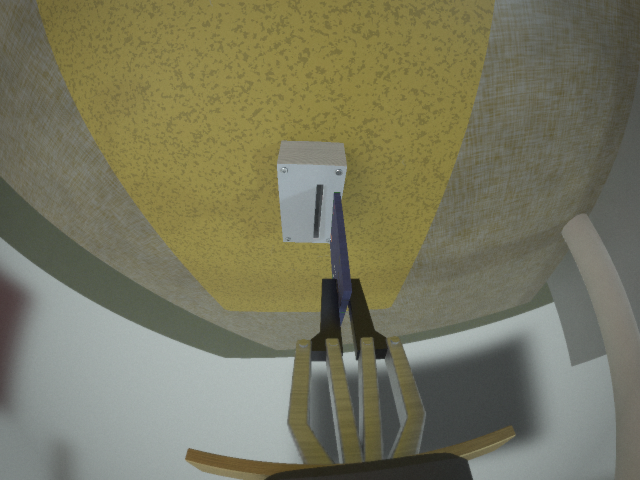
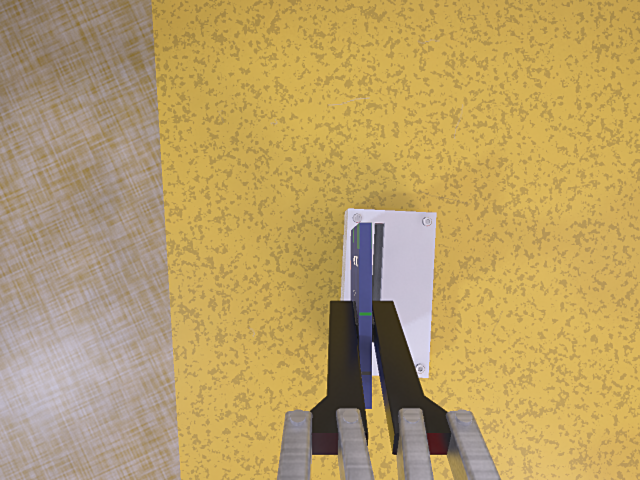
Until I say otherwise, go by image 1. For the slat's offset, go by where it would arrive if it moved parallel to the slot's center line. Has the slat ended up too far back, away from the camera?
No

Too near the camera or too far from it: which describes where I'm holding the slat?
Too near the camera.

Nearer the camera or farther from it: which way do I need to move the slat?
Farther from it.

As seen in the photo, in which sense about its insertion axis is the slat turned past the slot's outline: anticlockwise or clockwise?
anticlockwise

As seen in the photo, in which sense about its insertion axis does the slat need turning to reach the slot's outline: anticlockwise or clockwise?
clockwise

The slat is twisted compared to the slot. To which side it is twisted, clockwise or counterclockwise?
Counterclockwise

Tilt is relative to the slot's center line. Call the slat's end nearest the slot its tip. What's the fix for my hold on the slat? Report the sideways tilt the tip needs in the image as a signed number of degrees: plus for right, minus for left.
1.7°

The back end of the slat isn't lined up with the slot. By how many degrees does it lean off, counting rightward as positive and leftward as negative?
+1.7°

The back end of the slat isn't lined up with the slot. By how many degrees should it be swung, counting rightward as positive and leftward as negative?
-1.7°

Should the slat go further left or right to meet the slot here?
left
